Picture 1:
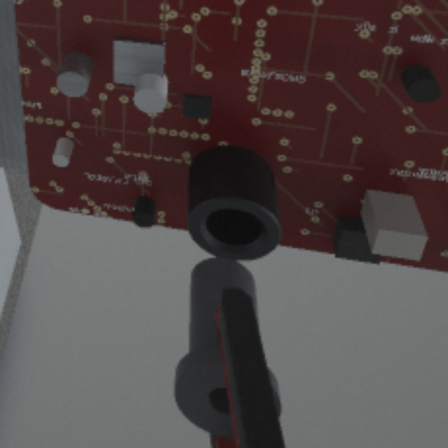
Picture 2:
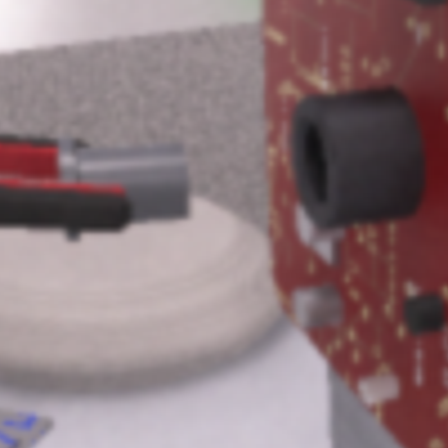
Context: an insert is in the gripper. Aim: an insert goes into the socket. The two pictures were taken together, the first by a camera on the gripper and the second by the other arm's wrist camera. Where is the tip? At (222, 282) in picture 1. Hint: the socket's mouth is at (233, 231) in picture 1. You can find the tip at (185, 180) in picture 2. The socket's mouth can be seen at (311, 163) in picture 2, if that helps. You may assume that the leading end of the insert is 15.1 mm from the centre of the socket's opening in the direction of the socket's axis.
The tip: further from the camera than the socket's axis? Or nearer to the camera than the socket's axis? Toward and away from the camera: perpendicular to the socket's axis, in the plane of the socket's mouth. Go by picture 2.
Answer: further
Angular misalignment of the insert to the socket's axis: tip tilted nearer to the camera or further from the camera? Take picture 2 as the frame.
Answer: nearer
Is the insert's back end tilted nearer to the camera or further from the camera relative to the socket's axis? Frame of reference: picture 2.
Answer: further
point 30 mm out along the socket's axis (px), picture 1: (243, 431)
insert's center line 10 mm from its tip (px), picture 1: (224, 347)
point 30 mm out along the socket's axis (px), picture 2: (86, 189)
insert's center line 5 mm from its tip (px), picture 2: (148, 183)
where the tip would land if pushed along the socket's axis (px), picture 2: (291, 168)
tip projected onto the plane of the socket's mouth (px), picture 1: (220, 199)
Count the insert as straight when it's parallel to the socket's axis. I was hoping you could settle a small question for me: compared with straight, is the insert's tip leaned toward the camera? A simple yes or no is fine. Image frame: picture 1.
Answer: No
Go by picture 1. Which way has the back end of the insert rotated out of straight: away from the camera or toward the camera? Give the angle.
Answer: Toward the camera, 7°
